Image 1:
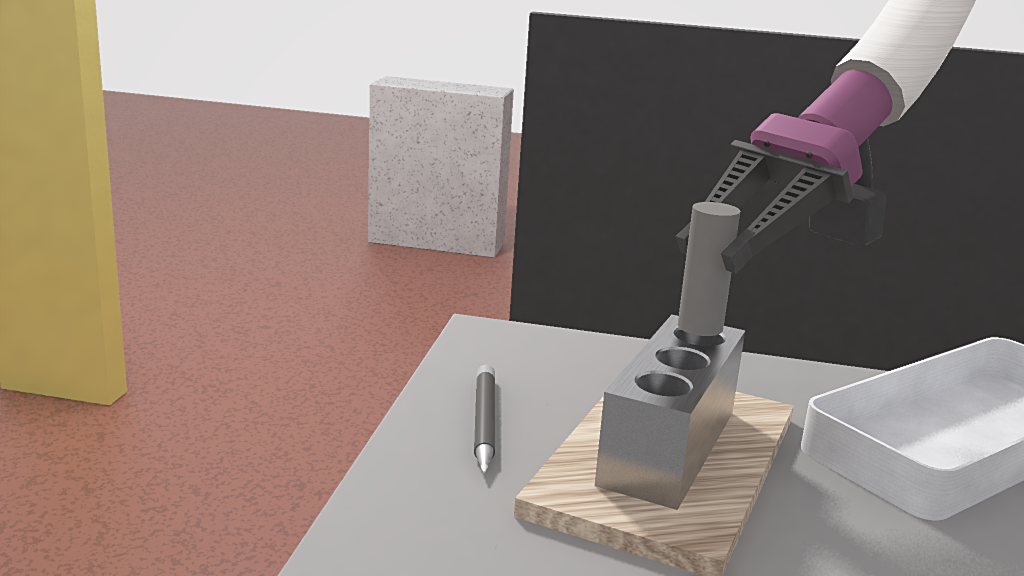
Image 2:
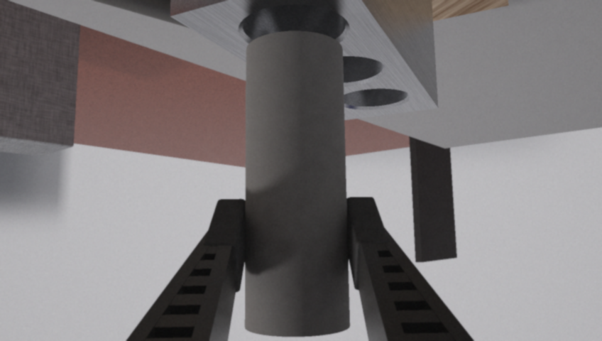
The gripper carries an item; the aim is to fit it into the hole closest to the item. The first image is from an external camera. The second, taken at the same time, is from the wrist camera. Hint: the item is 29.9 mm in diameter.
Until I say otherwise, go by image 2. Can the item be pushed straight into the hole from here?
Yes. It's lined up and straight, so guide it straight in.
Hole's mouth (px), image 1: (699, 335)
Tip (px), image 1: (700, 327)
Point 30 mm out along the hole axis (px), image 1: (705, 293)
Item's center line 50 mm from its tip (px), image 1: (710, 255)
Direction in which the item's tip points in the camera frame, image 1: [-0.06, 0.93, 0.35]
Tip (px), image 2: (294, 51)
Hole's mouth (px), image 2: (294, 32)
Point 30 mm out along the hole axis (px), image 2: (295, 126)
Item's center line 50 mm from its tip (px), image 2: (296, 214)
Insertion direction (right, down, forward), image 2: [-0.01, -0.99, 0.14]
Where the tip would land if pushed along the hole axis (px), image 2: (294, 32)
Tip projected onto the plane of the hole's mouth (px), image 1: (699, 335)
